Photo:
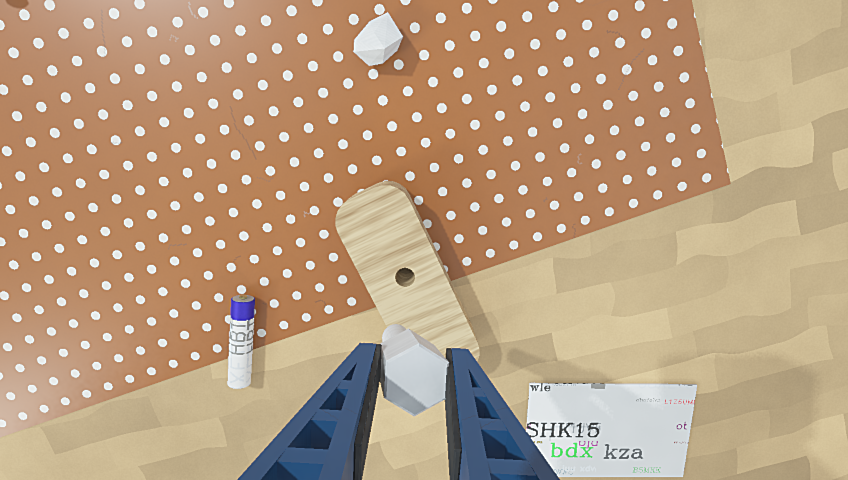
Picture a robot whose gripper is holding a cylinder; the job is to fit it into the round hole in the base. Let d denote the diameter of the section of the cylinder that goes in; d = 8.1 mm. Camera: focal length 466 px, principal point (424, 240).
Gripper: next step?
Tilt the cylinder's back end 7° left and 13° away from the camera, pivoting on its leading end. Shift the cylinder 1.8 mm right and 0.9 mm towards the camera. Then push it straight in.
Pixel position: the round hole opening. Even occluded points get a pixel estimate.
(405, 277)
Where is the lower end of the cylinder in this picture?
(395, 337)
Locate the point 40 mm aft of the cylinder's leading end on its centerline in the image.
(413, 373)
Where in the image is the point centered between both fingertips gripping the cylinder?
(413, 362)
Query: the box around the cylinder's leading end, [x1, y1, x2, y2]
[384, 325, 406, 348]
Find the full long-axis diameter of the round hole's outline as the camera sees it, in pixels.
20 px
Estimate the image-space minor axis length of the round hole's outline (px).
19 px
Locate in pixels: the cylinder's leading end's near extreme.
(395, 325)
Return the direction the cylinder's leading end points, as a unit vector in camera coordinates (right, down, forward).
[-0.16, 0.00, 0.99]
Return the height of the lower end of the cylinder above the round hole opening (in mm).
60.7 mm
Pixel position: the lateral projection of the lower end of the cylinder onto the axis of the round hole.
(401, 334)
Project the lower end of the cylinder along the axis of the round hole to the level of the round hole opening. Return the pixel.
(400, 279)
